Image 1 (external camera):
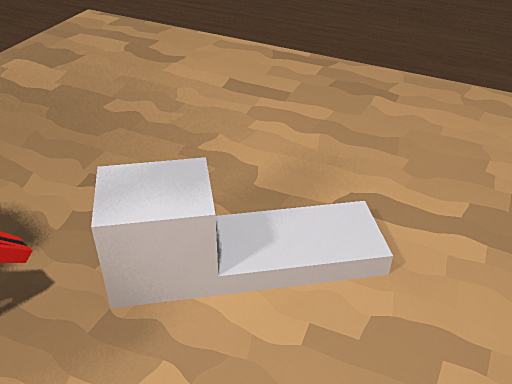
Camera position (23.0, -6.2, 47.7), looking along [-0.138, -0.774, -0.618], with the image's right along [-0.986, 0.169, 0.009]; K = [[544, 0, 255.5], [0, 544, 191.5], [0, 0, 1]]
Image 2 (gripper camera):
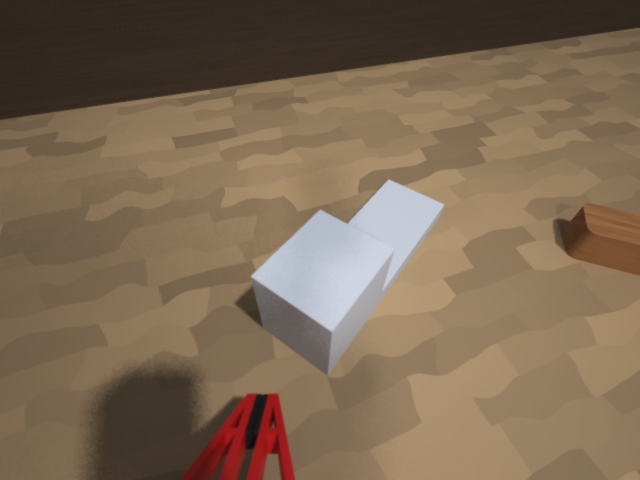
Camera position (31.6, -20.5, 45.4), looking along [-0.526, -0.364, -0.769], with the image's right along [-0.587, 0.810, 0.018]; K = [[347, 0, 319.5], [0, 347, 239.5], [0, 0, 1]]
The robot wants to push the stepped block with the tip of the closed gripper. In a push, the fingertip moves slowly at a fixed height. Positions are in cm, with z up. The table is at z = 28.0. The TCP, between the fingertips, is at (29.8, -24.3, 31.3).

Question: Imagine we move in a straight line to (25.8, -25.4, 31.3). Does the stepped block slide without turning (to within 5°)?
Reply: Yes.

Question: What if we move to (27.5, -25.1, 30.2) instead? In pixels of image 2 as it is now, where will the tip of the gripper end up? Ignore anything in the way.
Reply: (284, 352)
